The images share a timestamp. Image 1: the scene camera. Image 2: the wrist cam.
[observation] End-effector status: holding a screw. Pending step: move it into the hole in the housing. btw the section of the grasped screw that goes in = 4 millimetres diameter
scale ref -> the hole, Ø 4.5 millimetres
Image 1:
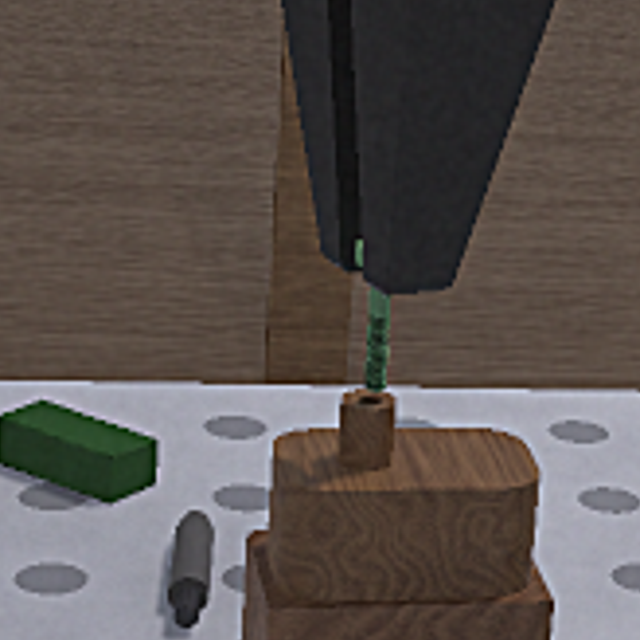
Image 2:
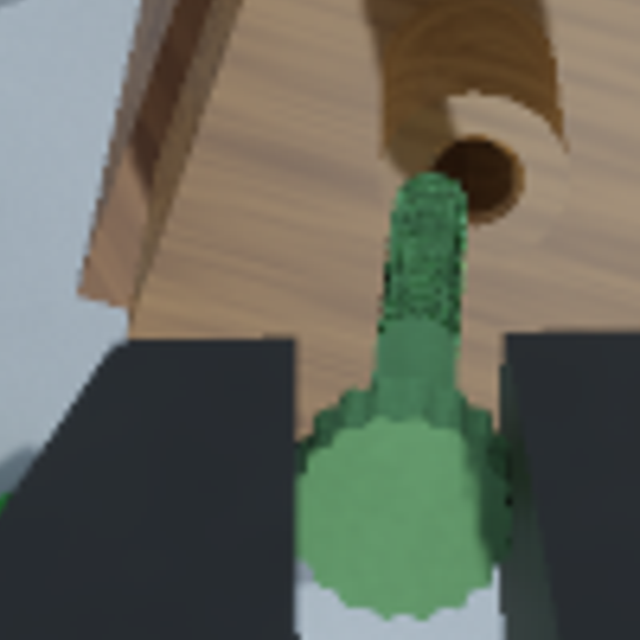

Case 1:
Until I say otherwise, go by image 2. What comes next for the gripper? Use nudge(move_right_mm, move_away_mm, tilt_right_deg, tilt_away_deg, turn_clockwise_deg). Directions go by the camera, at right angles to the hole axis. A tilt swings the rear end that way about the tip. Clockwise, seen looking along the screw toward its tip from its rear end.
nudge(2.3, 0.4, 3, 2, 0)

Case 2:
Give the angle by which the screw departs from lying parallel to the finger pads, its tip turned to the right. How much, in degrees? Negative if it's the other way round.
6
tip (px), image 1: (374,387)
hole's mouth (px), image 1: (369,399)
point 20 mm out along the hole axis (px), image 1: (376,295)
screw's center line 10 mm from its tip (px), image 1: (377,337)
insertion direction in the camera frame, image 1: [-0.12, 0.94, 0.31]
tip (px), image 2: (430,206)
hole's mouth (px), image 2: (474,180)
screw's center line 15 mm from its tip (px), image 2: (416,357)
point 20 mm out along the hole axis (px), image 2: (485,397)
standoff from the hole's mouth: 3 mm
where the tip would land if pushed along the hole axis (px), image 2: (430,176)
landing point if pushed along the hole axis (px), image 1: (373,403)

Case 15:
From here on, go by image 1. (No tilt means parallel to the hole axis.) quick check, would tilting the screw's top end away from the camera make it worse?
no

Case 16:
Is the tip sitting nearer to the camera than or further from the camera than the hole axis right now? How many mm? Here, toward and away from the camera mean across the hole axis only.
2 mm nearer

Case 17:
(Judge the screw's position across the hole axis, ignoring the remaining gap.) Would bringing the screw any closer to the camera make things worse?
Yes

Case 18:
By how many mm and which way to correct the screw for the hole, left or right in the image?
1 mm left

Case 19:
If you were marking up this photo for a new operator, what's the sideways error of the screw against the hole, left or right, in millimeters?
Right, 1 mm
